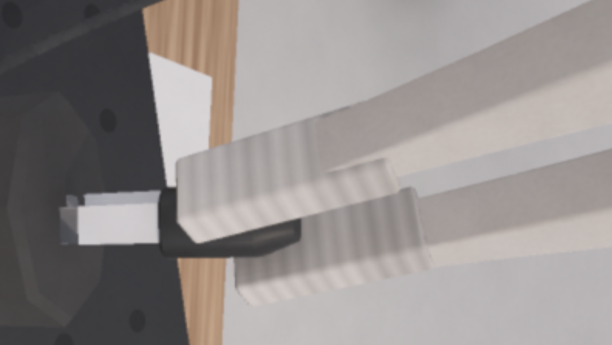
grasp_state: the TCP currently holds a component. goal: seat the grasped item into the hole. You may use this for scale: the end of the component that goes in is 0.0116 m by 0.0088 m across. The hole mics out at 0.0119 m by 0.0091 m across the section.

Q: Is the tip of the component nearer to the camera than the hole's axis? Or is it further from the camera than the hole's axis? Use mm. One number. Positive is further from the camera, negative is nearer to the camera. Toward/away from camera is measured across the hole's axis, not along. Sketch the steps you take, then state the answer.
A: Tip at [89, 225], hole at [72, 225]
Gap along the axis ≈ 5.6 mm
Pushed straight in, it lands at [60, 226]
Its miss has a component of 12.1 px nearer to the camera
Scale that way ≈ 2.13 px/mm
Offset = 12.1 / 2.13 = 5.7 mm
=> -5.7
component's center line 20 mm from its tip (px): [197, 222]
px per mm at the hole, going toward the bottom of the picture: 5.3
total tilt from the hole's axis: 0°
